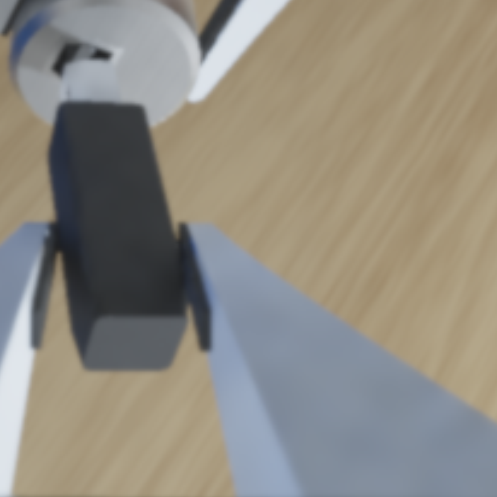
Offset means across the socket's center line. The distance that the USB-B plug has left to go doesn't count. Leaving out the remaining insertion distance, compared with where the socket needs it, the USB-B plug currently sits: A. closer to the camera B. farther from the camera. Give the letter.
B
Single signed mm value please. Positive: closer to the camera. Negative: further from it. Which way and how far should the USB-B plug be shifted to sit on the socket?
1.1
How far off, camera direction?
1.1 mm too far from the camera.
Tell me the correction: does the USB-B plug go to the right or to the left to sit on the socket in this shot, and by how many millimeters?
To the left, 0.7 millimeters
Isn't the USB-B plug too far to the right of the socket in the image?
Yes
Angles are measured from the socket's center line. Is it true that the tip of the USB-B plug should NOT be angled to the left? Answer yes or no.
yes
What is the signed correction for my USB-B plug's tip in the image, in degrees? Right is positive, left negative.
6.6°
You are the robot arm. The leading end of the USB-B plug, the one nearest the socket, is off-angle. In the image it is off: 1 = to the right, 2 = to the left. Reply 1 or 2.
2
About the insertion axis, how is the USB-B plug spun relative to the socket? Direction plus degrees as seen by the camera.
CCW 14.5°
